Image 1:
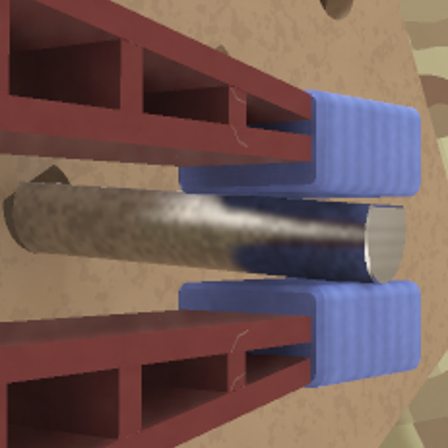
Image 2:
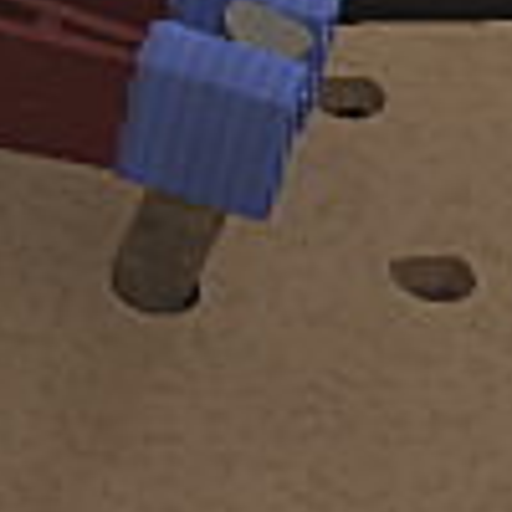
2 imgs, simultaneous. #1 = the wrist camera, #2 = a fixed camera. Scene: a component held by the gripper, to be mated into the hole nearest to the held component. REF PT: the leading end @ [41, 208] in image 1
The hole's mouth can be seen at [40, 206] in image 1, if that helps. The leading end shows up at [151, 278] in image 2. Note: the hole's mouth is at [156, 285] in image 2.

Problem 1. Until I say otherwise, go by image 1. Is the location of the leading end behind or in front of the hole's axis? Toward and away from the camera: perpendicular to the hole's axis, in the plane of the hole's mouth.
in front

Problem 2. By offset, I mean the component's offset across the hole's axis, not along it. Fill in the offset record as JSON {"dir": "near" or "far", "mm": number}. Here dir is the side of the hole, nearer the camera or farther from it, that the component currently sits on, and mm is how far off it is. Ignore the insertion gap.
{"dir": "near", "mm": 0.7}

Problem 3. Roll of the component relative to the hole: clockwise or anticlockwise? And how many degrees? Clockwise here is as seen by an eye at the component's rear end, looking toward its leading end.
31° clockwise

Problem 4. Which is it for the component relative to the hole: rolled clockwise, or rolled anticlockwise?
clockwise

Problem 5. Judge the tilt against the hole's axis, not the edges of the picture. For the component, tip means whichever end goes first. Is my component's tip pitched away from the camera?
No.

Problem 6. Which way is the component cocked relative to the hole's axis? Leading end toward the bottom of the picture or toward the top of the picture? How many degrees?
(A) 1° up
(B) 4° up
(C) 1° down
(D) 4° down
B

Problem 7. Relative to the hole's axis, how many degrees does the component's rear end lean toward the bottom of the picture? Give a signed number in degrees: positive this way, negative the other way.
+4

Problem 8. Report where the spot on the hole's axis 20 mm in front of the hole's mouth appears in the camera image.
[192, 203]

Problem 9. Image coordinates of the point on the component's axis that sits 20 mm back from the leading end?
[214, 221]

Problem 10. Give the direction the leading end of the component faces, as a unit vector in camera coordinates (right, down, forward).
[-0.90, -0.06, 0.44]

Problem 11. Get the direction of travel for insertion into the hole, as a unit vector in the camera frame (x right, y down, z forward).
[-0.82, 0.01, 0.57]

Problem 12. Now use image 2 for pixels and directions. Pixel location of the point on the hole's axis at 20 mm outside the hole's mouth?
[192, 134]

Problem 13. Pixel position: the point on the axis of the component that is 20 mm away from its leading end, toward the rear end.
[213, 146]

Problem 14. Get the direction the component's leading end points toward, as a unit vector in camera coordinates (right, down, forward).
[-0.36, 0.68, 0.64]

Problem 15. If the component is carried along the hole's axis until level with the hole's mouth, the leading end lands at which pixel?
[149, 284]

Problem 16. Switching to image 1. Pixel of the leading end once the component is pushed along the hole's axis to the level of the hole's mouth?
[35, 208]
